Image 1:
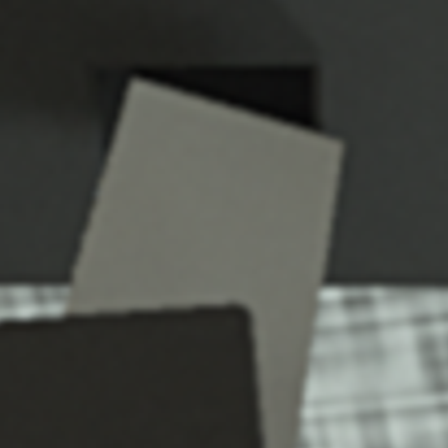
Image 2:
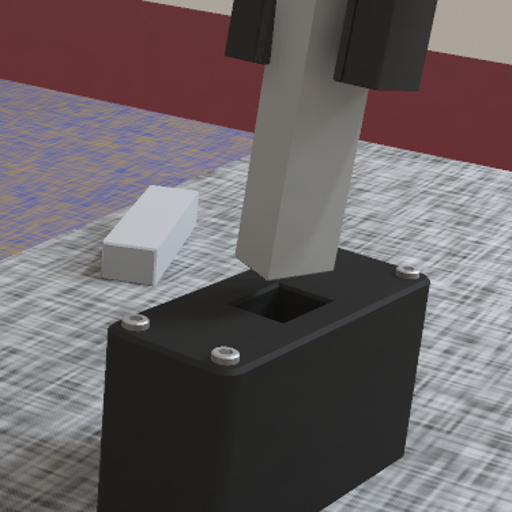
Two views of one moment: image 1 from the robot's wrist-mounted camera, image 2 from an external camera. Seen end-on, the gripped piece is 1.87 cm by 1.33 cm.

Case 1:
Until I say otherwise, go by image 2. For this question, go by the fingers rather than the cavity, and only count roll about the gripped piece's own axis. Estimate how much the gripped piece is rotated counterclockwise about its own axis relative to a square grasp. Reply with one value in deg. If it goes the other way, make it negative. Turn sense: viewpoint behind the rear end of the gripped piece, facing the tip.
-20
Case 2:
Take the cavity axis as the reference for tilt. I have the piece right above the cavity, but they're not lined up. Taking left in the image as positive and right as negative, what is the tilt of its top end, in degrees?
-3°
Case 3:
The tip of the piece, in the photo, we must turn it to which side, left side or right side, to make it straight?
right
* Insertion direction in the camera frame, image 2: [-0.08, 0.92, 0.38]
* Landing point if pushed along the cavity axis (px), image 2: (280, 298)
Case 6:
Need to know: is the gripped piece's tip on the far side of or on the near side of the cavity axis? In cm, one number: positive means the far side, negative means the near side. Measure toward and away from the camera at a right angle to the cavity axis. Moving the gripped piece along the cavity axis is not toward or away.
0.25
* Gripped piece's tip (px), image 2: (283, 265)
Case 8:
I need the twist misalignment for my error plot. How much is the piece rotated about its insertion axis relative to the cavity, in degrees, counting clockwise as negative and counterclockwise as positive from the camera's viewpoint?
-20°
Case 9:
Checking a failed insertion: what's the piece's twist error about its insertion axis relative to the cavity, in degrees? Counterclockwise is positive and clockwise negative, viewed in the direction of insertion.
-20°
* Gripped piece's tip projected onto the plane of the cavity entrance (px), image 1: (227, 125)
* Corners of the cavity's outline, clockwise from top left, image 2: (231, 303), (279, 283), (329, 300), (282, 321)
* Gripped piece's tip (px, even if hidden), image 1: (218, 167)
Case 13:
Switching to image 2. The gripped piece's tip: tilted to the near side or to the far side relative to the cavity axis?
Far side
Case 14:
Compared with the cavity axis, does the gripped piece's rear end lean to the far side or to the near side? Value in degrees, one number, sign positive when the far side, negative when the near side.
-4
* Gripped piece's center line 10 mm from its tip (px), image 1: (203, 233)
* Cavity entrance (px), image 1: (206, 140)
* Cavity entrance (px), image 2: (280, 302)
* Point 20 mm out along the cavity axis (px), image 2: (289, 219)
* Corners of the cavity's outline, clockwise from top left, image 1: (93, 71), (311, 69), (317, 208), (106, 208)
